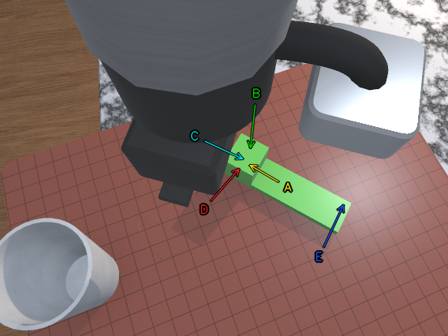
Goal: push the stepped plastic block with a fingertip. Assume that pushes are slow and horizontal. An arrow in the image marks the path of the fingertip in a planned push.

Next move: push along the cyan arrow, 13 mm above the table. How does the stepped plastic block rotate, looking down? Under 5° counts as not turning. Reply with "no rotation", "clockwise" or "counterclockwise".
no rotation
